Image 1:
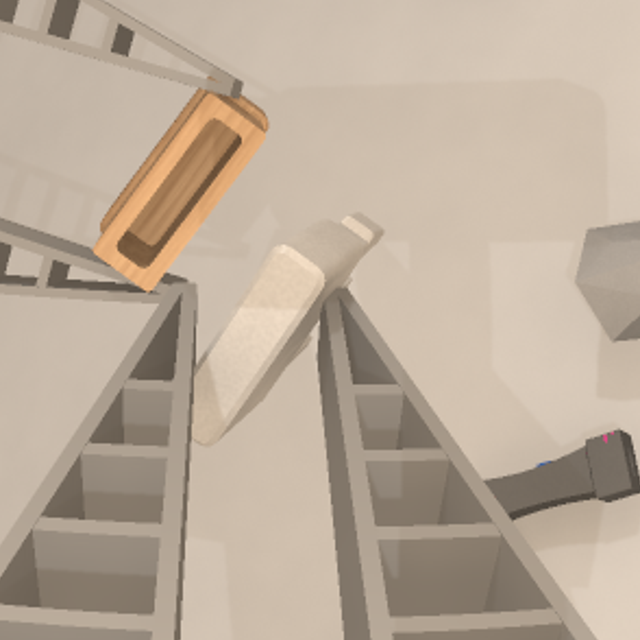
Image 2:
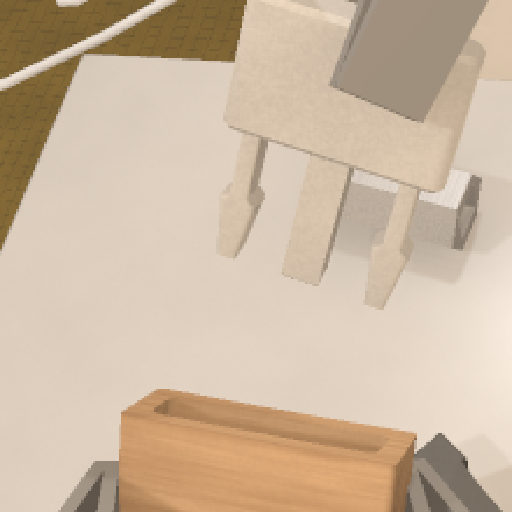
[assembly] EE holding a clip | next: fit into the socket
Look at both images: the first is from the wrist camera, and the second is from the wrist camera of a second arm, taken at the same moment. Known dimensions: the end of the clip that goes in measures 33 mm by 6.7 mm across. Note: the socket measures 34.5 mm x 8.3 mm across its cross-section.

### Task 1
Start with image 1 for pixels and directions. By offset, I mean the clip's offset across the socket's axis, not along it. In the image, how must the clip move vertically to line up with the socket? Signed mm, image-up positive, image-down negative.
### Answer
+14.6 mm
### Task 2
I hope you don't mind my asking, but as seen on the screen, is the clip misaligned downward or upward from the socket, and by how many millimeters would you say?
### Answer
Downward, 14.6 mm
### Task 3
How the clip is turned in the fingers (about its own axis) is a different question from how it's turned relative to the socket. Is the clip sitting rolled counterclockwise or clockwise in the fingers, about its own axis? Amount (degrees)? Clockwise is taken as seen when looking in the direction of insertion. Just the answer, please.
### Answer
30° clockwise
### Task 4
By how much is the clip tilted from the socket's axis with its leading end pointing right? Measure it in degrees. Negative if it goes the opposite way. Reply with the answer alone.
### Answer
+22
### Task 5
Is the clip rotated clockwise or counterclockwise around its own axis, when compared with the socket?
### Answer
Counterclockwise
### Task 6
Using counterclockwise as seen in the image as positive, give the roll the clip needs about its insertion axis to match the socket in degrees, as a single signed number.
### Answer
-4
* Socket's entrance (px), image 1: [178, 194]
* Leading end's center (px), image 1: [330, 281]
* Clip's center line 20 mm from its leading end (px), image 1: [297, 308]
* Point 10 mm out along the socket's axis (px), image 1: [176, 202]
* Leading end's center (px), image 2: [303, 272]
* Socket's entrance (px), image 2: [269, 424]
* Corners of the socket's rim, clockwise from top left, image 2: [149, 411], [171, 396], [390, 436], [377, 454]
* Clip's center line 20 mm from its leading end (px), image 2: [330, 170]
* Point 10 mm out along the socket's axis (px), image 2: [274, 359]
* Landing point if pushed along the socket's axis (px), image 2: [296, 363]
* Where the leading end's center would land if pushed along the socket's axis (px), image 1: [323, 263]
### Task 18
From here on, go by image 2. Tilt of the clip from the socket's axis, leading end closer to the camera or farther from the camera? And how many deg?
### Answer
21° farther
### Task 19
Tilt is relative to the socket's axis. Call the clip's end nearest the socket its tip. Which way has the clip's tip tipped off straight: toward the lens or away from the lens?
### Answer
Away from the lens, by 21°.
